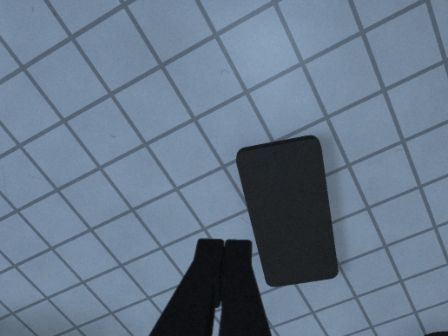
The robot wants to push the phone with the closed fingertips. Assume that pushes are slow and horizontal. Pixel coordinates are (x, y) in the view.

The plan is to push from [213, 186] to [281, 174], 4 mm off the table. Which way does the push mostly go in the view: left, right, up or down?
right

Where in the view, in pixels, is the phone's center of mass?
[290, 218]

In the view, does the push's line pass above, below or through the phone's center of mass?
Above it

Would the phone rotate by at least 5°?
Yes
